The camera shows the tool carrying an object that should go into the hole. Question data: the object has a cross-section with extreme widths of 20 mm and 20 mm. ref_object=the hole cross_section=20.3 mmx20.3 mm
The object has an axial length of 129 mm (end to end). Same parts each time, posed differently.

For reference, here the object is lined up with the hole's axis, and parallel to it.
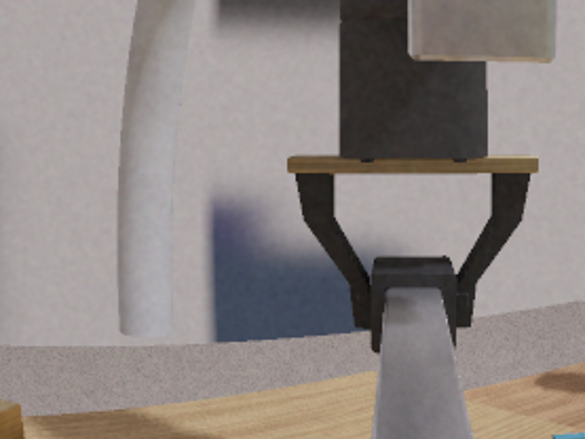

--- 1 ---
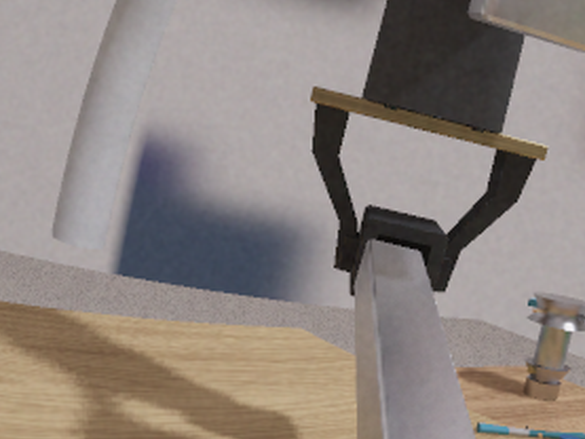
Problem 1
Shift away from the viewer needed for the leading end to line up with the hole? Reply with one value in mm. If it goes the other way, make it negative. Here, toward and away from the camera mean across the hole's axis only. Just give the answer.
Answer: 2.2
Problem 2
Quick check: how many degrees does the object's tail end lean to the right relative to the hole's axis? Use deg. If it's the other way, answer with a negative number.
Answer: -2
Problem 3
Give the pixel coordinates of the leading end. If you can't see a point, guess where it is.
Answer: (387, 270)

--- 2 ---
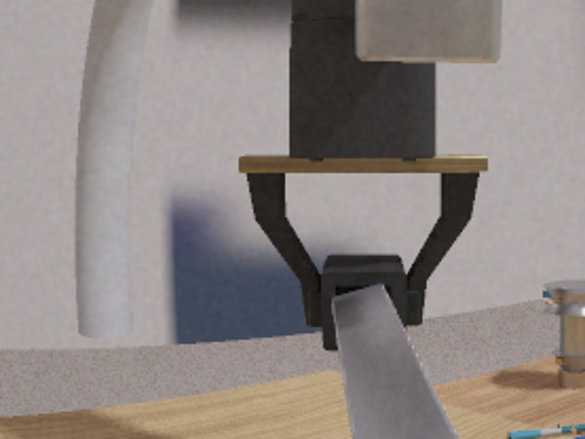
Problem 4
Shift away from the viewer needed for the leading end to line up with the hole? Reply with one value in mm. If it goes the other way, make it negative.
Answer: 0.0
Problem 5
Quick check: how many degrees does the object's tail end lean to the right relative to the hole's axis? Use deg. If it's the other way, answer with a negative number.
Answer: 5
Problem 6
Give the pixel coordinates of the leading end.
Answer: (364, 315)

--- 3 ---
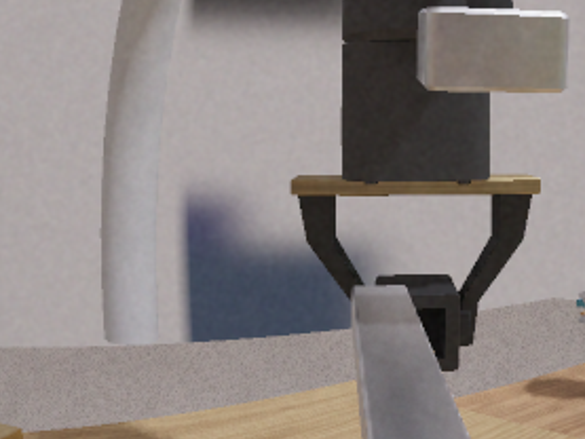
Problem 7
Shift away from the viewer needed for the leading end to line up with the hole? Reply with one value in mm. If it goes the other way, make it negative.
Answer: 10.8
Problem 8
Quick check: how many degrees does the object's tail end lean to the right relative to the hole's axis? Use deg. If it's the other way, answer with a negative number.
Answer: 4
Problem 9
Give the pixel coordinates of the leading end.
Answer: (379, 311)

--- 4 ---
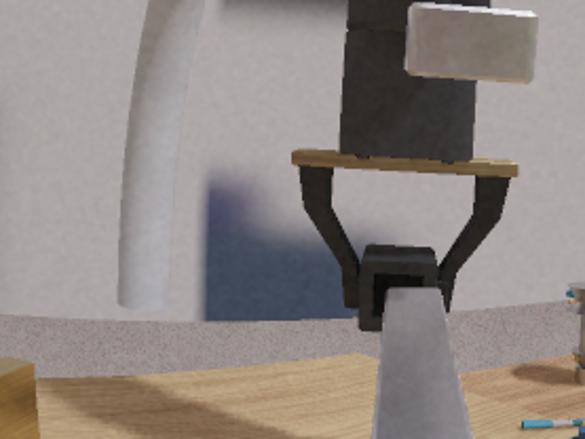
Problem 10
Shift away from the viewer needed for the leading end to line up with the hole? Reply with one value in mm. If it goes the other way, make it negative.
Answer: 1.8
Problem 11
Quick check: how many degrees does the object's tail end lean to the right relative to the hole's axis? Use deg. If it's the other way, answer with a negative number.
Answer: 0
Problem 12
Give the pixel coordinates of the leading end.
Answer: (413, 314)

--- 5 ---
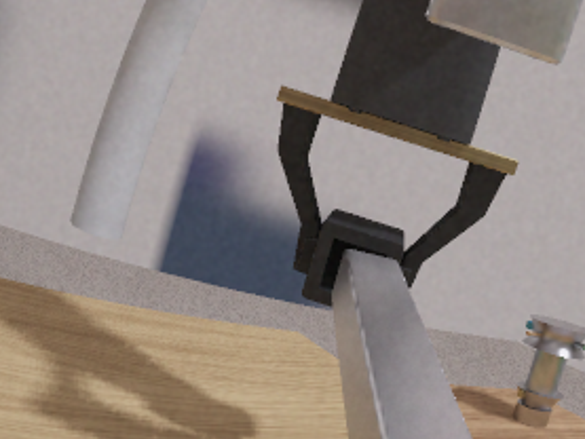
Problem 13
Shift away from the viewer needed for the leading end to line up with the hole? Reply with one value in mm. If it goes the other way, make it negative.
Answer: 0.0
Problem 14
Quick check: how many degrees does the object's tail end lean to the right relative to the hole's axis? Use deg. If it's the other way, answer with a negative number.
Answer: 11
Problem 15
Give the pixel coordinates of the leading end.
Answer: (364, 279)

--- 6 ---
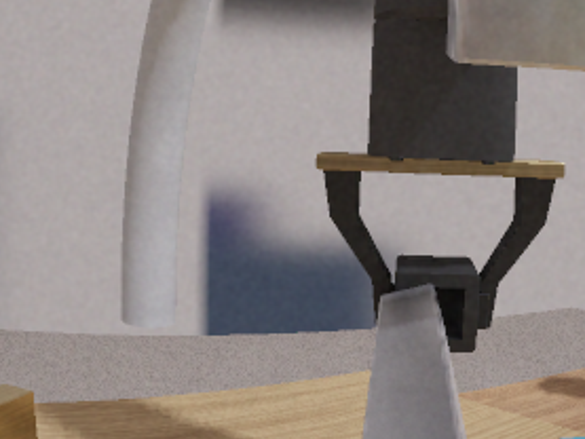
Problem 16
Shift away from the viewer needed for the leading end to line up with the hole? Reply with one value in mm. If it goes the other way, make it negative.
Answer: 1.4
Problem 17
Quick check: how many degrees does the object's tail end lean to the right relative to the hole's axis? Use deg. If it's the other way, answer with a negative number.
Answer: 0
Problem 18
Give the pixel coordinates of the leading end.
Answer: (412, 314)
